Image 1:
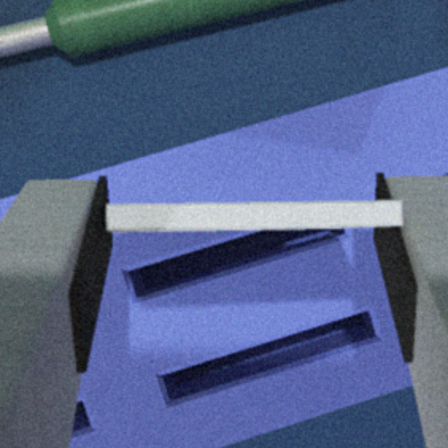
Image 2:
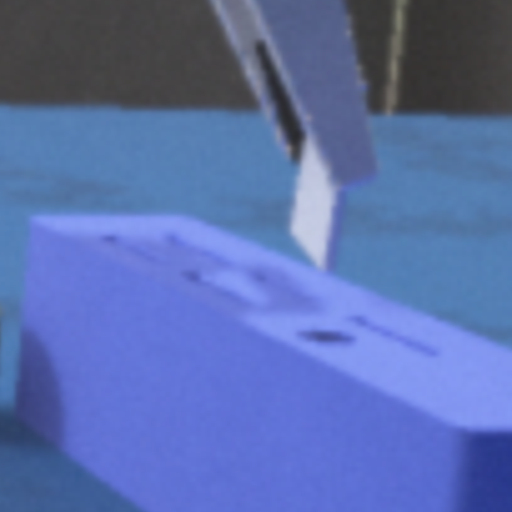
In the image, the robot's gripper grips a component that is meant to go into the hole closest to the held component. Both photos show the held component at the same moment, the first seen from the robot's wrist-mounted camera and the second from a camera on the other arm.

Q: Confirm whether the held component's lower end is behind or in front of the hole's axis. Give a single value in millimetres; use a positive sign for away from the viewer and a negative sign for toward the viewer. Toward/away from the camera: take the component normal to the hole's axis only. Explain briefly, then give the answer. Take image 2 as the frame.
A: Leading end at [312, 252], hole at [288, 287]
Gap along the axis ≈ 6.1 mm
Pushed straight in, it lands at [308, 287]
Its miss has a component of 2.2 px away from the viewer
Scale that way ≈ 1.13 px/mm
Offset = 2.2 / 1.13 = 1.9 mm
=> +1.9
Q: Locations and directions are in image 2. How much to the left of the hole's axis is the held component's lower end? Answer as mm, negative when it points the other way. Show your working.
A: Leading end at [312, 252], hole at [288, 287]
Gap along the axis ≈ 6.1 mm
Pushed straight in, it lands at [308, 287]
Its miss has a component of 19.8 px to the right
Scale that way ≈ 5.88 px/mm
Offset = 19.8 / 5.88 = 3.4 mm
=> -3.4
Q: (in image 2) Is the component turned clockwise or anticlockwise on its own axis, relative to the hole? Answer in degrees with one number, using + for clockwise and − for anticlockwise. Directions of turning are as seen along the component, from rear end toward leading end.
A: +16
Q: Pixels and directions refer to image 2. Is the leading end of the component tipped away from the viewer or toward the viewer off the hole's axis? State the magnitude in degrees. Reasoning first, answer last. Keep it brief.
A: If it were straight, the component would be seen about 80° from end-on
It's seen about 75° from end-on
Its rear end leans 80 - 75 = 5° toward the viewer, so its leading end points away from the viewer
=> away, 5°
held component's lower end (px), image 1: [226, 220]
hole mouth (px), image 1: [237, 252]
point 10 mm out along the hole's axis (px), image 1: [237, 256]
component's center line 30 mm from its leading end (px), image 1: [256, 215]
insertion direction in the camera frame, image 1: [-0.12, -0.08, 0.99]
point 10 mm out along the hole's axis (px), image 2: [294, 229]
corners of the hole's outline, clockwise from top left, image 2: [245, 272], [262, 272], [334, 303], [317, 304]
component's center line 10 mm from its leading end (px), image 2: [320, 195]
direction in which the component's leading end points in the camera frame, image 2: [-0.16, 0.98, 0.14]
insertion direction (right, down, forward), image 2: [-0.10, 0.99, 0.06]
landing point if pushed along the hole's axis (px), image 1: [227, 219]
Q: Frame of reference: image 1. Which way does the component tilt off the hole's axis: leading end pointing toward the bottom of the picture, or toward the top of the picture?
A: down
